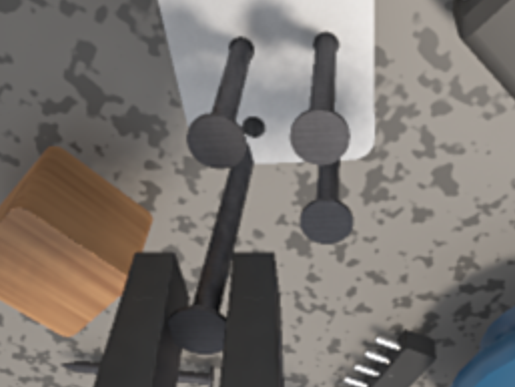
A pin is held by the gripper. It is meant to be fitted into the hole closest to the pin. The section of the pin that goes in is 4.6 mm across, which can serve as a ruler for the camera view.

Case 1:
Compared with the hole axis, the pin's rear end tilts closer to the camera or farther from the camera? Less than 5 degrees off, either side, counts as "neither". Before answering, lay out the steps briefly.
If it were straight, the pin would be seen about 32° from end-on
It's seen about 32° from end-on
Its rear end leans 32 - 32 = 0°
Answer: neither
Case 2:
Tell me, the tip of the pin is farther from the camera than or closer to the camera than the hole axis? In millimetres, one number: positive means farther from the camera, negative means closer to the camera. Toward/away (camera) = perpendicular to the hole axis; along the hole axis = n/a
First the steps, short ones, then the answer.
Tip at (247, 144), hole at (253, 127)
Gap along the axis ≈ 11.3 mm
Pushed straight in, it lands at (253, 117)
Its miss has a component of 9.4 px closer to the camera
Scale that way ≈ 4.0 px/mm
Offset = 9.4 / 4.0 = 2.4 mm
Answer: -2.4
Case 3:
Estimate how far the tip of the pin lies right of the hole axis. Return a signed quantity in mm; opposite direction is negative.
-0.6
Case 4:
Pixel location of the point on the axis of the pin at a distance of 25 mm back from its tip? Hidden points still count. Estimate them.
(229, 214)
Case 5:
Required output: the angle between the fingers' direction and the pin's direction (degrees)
11
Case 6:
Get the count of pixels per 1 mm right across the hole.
4.5
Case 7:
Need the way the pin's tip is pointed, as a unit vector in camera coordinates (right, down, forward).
[0.06, -0.72, 0.69]
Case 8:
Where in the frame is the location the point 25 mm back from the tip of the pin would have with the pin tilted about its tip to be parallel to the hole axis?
(232, 215)
